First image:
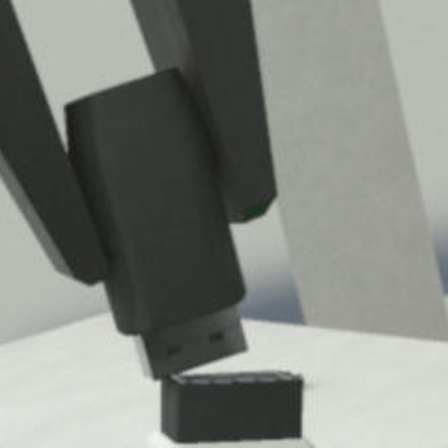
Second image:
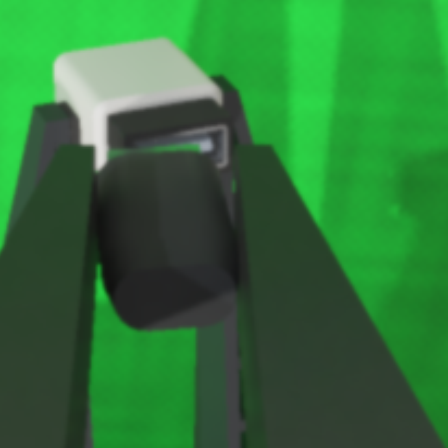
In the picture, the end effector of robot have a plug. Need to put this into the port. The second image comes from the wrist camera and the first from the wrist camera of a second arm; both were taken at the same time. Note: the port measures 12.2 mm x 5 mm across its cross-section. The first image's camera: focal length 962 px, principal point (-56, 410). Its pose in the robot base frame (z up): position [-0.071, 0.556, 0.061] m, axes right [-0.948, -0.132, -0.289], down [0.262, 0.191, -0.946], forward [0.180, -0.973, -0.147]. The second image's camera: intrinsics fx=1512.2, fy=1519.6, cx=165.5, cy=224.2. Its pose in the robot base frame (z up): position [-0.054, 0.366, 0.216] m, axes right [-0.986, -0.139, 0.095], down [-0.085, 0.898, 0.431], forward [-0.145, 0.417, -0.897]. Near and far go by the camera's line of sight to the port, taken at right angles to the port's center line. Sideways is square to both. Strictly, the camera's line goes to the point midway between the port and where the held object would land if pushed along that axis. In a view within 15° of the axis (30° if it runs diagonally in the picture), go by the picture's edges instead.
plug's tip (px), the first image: (195, 364)
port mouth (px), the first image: (230, 377)
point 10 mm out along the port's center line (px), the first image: (232, 293)
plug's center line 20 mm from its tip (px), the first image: (151, 202)
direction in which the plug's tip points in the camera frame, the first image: [0.31, 0.93, 0.19]
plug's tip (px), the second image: (153, 162)
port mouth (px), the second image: (179, 153)
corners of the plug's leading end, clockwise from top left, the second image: (106, 149), (199, 142), (200, 175), (108, 182)
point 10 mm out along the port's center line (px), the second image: (208, 186)
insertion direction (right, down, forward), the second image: [-0.34, -0.44, 0.83]
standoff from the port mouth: 1.7 mm
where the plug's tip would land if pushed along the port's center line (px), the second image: (149, 157)
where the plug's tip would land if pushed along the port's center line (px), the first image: (195, 378)
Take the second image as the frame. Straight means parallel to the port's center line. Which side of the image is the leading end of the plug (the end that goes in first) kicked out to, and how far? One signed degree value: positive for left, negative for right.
-13°
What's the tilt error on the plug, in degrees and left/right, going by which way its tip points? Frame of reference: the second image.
13° right
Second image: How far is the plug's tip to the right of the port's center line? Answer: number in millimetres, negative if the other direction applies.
-3.3
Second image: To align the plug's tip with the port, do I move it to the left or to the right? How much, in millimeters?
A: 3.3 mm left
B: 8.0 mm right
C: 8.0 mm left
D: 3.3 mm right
D
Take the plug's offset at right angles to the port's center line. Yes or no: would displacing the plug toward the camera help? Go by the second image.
No
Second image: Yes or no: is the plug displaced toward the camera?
Yes
